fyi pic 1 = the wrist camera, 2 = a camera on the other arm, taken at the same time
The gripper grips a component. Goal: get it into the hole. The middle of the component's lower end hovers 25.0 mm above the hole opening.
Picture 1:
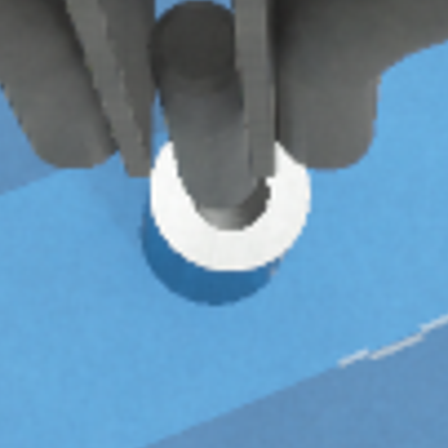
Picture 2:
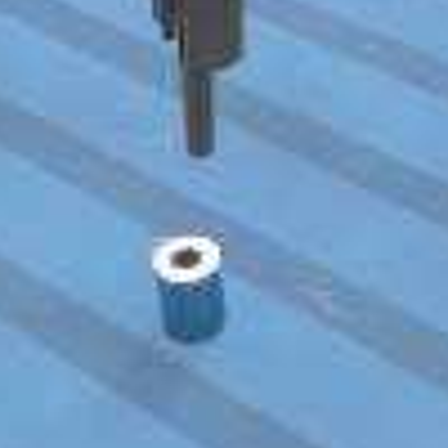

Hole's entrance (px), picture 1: (230, 192)
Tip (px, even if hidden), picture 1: (219, 172)
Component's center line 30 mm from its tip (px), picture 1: (197, 47)
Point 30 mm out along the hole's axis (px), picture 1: (270, 92)
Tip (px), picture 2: (200, 150)
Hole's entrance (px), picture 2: (186, 258)
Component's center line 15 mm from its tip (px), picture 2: (197, 85)
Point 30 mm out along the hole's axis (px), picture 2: (170, 126)
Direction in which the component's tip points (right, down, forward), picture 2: [-0.05, 0.76, 0.65]
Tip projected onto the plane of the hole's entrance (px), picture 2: (213, 259)
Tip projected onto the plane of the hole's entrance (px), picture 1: (193, 244)
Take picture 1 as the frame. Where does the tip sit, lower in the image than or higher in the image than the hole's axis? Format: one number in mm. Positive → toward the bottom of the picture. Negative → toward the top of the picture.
4.0
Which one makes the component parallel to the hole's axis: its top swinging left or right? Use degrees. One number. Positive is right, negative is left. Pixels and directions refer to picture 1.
6
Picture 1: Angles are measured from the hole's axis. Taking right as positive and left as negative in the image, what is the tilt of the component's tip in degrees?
6°
